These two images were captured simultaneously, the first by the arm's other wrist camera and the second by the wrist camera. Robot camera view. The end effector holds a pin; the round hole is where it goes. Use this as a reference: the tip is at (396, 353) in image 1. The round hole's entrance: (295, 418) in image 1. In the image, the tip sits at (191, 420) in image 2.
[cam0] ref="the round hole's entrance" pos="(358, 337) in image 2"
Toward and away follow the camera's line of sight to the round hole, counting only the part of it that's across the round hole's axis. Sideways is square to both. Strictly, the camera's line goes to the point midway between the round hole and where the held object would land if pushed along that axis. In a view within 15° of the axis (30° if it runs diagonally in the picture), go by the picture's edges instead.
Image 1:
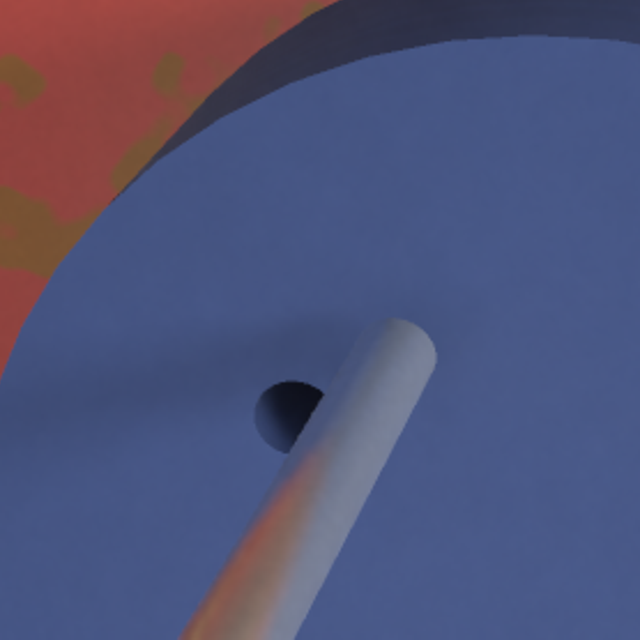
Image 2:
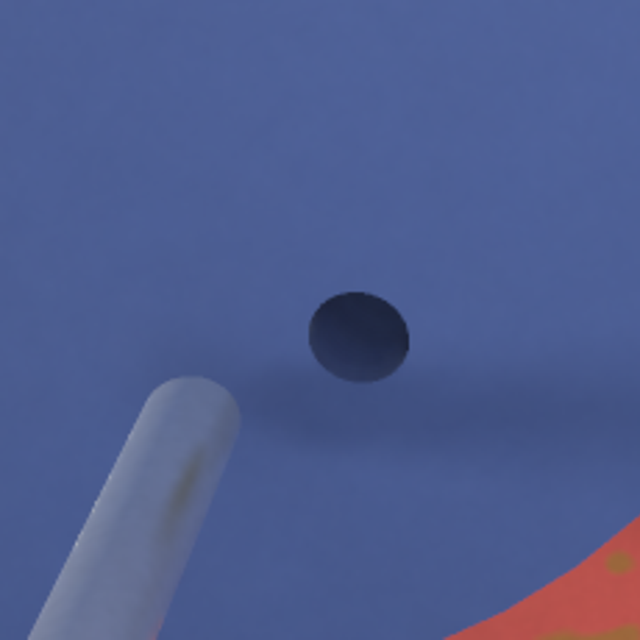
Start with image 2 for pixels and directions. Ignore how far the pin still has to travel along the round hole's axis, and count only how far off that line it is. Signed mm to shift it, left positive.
-5.5 mm
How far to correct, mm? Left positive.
-5.5 mm
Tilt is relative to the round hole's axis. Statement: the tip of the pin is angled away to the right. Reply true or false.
false
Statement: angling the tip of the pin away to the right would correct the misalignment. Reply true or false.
true
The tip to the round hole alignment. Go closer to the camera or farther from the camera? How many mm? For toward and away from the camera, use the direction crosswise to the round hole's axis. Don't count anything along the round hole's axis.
closer, 7.4 mm
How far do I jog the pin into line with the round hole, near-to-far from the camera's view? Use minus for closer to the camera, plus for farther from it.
-7.4 mm
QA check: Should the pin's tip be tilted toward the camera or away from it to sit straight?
The tip should be tilted 6° toward the camera.
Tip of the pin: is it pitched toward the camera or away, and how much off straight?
Away, 6°
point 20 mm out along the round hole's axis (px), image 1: (195, 604)
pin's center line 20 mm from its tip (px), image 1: (280, 560)
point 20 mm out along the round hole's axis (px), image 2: (248, 556)
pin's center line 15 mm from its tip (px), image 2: (123, 572)
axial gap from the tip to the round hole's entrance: 2.1 mm
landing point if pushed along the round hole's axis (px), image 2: (203, 400)
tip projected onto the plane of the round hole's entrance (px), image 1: (403, 337)
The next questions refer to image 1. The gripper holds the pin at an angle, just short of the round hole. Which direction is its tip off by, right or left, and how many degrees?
Right, 2 degrees
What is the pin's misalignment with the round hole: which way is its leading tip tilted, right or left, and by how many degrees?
Right, 2 degrees
